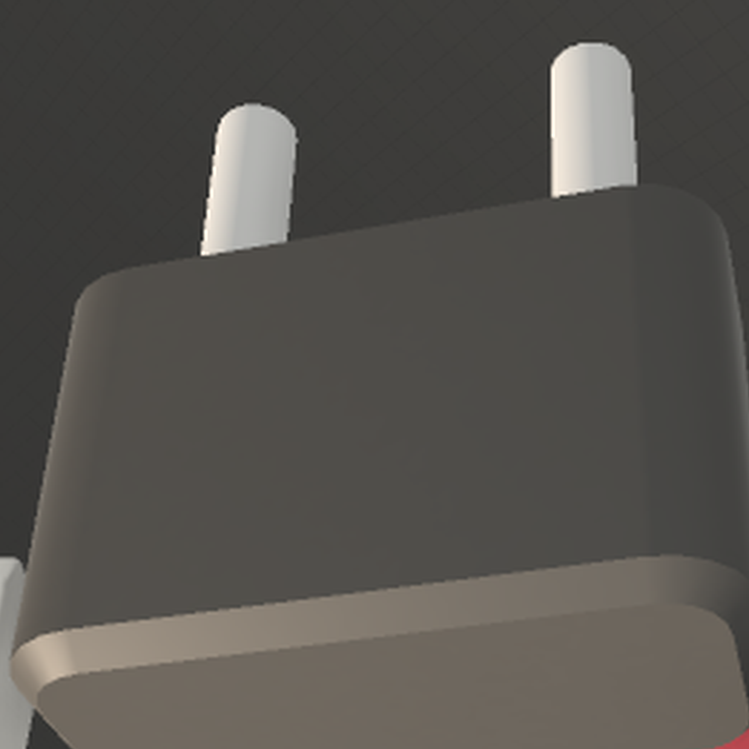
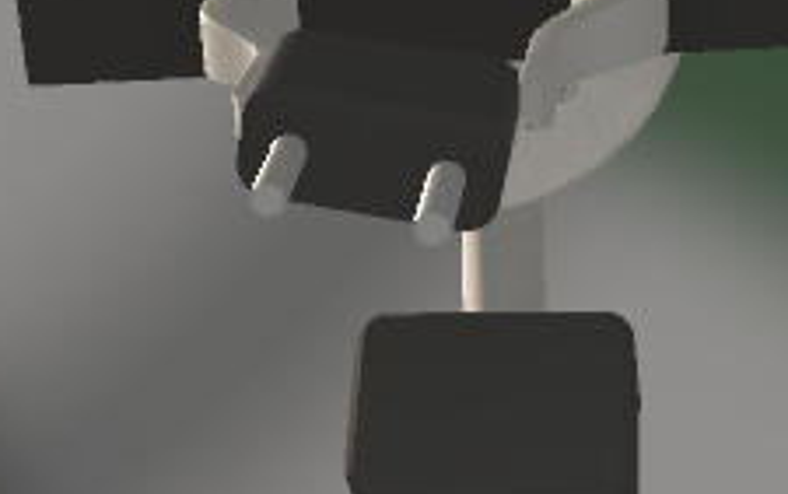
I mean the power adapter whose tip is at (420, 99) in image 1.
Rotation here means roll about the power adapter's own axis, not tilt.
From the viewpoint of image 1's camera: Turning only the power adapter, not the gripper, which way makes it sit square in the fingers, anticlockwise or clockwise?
clockwise
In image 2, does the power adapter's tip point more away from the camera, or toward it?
toward
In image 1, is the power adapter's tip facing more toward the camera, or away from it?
away
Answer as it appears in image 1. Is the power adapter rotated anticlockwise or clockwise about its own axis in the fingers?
anticlockwise
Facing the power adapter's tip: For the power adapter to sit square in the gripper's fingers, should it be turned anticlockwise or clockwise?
anticlockwise
